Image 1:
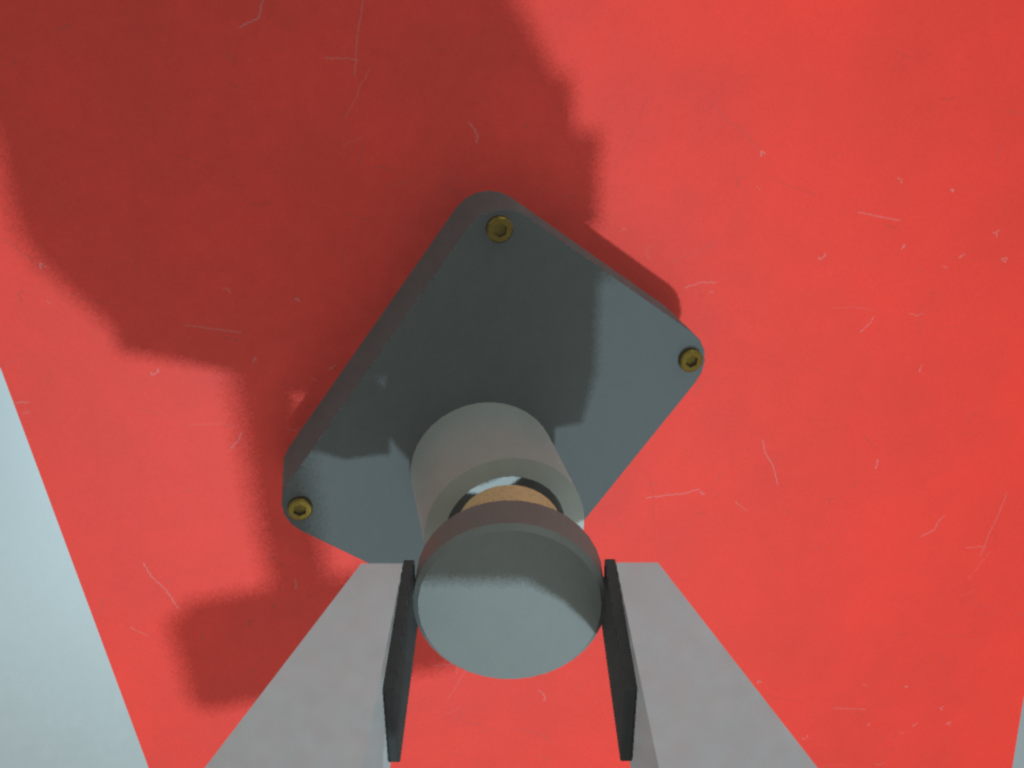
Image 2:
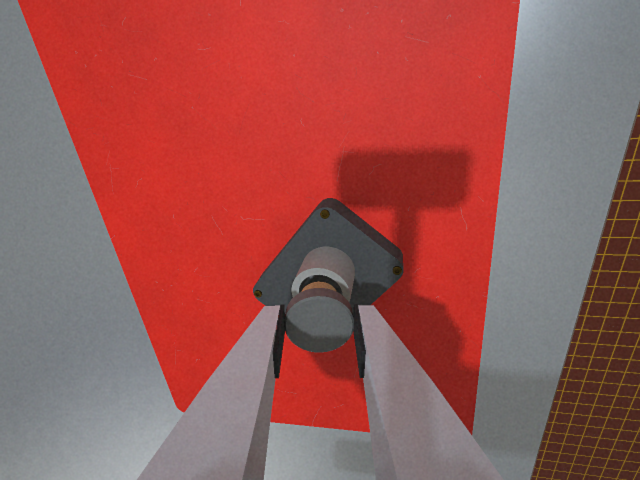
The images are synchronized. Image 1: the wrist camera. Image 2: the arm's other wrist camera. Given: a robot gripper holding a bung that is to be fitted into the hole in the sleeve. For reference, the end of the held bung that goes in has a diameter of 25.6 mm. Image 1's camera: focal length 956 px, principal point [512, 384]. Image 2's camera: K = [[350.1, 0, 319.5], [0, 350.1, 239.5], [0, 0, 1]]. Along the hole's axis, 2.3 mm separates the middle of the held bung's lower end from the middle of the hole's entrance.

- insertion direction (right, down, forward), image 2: [0.19, -0.43, 0.88]

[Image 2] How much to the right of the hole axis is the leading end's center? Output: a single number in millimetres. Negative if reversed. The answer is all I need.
0.0
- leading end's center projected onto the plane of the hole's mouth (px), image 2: [319, 295]
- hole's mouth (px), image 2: [320, 294]
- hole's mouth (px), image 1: [505, 530]

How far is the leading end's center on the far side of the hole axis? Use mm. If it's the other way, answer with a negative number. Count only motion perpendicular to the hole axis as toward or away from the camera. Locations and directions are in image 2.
1.4

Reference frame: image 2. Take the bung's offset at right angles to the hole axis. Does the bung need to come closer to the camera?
Yes.

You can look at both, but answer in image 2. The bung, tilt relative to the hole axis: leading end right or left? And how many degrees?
11 degrees left

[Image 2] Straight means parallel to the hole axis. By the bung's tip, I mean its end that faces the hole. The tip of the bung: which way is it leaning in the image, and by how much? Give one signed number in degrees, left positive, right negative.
11°
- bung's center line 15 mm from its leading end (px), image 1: [509, 573]
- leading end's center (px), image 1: [509, 530]
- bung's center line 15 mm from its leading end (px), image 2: [319, 314]

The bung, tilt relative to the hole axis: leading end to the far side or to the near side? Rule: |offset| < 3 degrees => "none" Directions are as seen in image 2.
far side

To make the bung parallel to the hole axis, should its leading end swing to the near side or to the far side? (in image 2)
near side
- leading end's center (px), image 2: [319, 298]
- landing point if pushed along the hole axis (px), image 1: [507, 524]
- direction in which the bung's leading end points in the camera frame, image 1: [0.00, -0.42, 0.91]
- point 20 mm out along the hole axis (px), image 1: [525, 586]
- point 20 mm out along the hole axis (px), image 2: [313, 315]
